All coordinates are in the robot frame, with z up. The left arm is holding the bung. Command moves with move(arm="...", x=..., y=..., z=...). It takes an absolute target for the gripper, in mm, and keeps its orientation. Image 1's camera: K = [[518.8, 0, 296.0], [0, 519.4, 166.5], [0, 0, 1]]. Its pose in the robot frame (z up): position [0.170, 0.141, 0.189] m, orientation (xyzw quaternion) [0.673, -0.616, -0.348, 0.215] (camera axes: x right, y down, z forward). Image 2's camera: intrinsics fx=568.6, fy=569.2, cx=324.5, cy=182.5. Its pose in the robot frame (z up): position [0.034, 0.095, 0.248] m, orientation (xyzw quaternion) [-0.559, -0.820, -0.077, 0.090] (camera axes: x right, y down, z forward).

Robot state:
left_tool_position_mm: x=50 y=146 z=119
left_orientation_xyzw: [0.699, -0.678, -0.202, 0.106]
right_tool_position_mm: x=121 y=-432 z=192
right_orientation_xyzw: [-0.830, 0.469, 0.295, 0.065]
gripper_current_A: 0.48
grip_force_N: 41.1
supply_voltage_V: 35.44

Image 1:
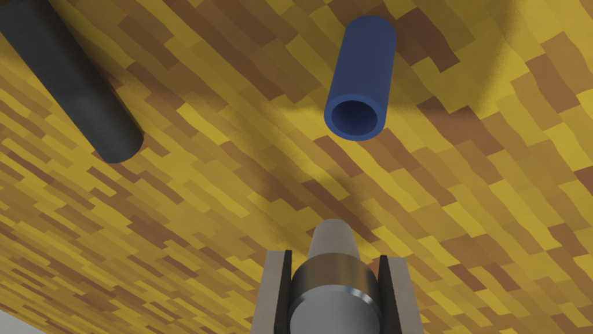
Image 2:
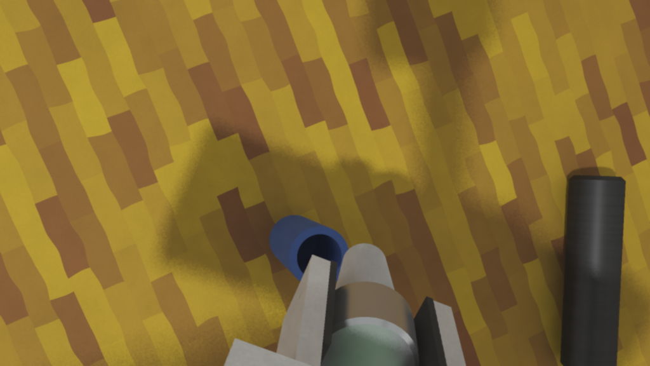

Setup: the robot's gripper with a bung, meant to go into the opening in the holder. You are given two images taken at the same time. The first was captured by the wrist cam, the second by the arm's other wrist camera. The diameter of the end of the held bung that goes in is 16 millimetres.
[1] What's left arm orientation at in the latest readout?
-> [0.699, -0.678, -0.202, 0.106]

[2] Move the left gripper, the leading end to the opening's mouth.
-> move(arm="left", x=56, y=146, z=72)

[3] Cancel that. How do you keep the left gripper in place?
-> move(arm="left", x=50, y=146, z=119)
